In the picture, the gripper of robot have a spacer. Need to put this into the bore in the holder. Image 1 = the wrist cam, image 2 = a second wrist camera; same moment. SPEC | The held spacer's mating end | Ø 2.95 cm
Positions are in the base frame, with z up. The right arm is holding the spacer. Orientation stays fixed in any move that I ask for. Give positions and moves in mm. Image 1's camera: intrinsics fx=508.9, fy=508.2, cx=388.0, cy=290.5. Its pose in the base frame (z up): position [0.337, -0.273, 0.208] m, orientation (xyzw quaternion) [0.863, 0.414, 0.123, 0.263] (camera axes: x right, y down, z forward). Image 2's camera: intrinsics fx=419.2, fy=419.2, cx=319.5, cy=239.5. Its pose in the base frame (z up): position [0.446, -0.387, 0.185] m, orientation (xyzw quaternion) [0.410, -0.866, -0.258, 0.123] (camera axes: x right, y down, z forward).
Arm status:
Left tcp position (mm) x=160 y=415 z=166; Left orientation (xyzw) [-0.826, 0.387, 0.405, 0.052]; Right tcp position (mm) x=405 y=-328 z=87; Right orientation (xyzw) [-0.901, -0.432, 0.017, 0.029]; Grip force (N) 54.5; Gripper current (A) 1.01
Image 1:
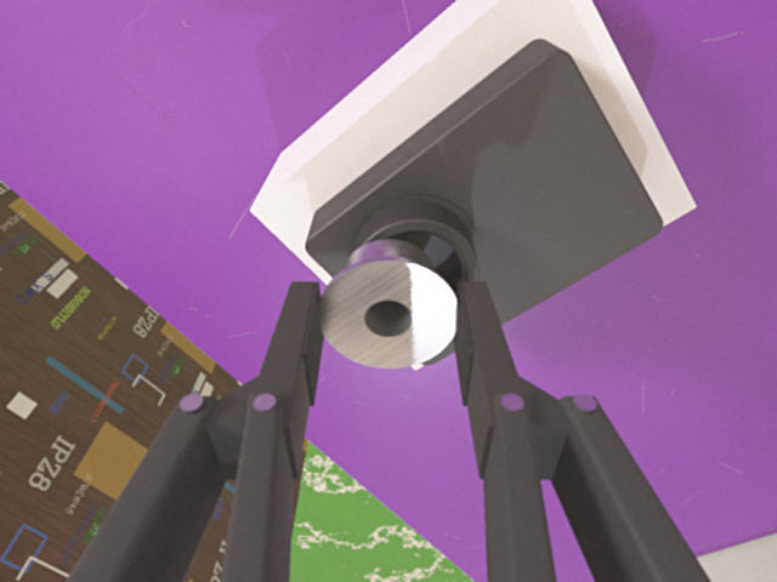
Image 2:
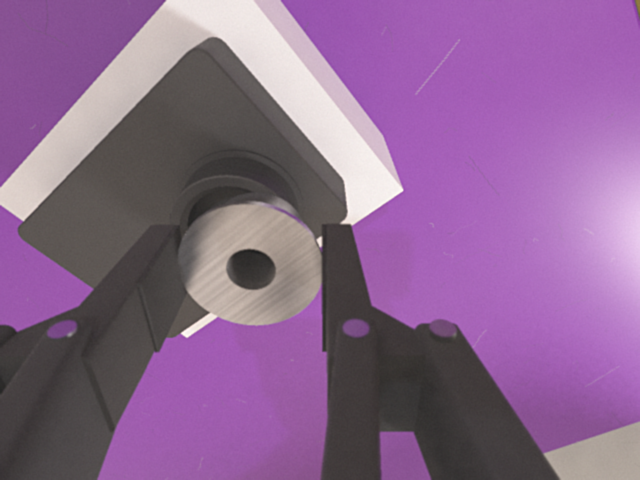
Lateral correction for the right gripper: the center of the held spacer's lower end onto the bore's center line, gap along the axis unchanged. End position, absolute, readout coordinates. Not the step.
x=410 y=-322 z=87
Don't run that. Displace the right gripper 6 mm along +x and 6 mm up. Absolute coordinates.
x=411 y=-328 z=93
